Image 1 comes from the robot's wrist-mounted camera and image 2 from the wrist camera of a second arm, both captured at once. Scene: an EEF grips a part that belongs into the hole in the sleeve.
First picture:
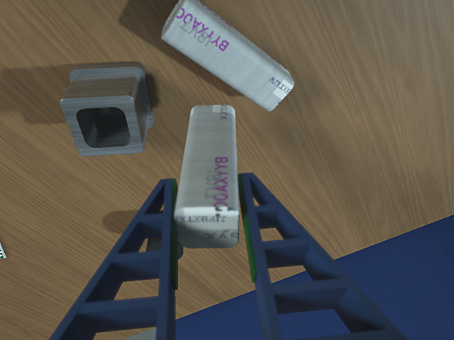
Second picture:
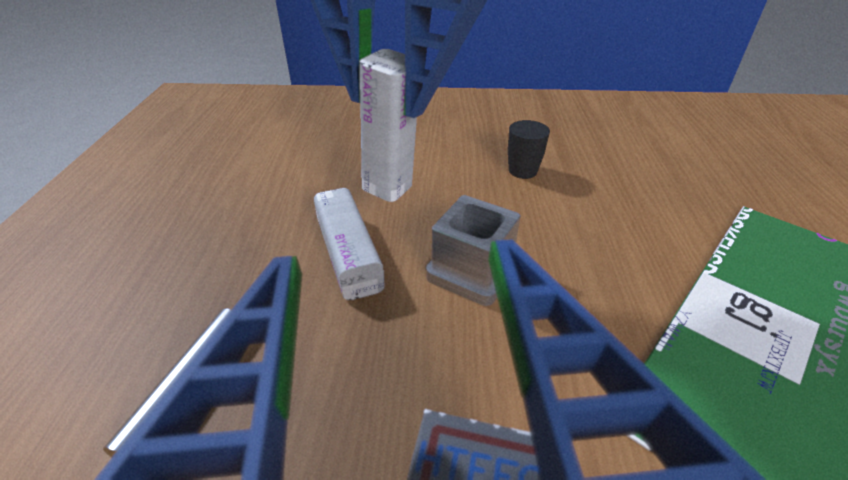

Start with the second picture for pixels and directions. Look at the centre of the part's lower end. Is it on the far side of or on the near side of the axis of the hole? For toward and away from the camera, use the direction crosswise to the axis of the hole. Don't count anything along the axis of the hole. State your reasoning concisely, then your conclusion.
The second picture: tip at (387, 186), hole at (477, 220)
The first picture: tip at (213, 123), hole at (104, 128)
Let g be the gap along the axis, d the offset away from the second picture's camera, and s the offset to the right in the second picture
s ≈ -36.3 mm
In the second picture it looks 11.2 mm out along the axis: 0.79 g + 0.61 d + 0.08 s = 11.2
In the first picture it looks 37.4 mm across the axis (right is positive): 0.86 d - 0.51 s = 37.4
Solving: g = 0.9 mm, d = 22.0 mm
Answer: Far side

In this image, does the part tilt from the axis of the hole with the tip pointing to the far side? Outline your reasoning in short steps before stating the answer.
If it were straight, the part would be seen about 56° from end-on
It's seen about 53° from end-on
Its tail end leans 56 - 53 = 3° to the near side, so its tip points to the far side
Answer: Yes

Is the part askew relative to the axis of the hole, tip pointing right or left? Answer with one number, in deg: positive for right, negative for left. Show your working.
Tip at (387, 186)
50 mm back along its center line: (390, 71)
If it were straight, that would be at (379, 68)
The difference has a component of 11.0 px right
At about 2.85 px/mm, that's 11.0 / 2.85 = 3.9 mm
Its tail end leans asin(3.9 / 50) = 4° that way, so its tip points left
Answer: -4

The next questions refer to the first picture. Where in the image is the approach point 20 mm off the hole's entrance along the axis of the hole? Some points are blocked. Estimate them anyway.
(93, 160)

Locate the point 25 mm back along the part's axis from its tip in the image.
(211, 163)

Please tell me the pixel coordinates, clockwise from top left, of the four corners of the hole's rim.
(73, 109), (123, 106), (132, 145), (87, 148)

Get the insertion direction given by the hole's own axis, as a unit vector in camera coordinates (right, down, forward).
[-0.09, -0.64, 0.76]

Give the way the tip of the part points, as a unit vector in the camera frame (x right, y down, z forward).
[0.00, -0.64, 0.77]

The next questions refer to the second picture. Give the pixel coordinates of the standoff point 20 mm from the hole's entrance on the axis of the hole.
(480, 176)

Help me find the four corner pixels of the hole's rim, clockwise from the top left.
(466, 201), (508, 215), (488, 241), (445, 225)

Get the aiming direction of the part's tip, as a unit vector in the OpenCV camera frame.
[-0.08, 0.72, 0.69]

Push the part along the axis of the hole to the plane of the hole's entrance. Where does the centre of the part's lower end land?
(387, 188)

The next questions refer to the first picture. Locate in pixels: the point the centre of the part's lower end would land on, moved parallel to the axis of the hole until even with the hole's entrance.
(213, 122)

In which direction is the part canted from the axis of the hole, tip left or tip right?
Right

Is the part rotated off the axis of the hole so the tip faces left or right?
Right
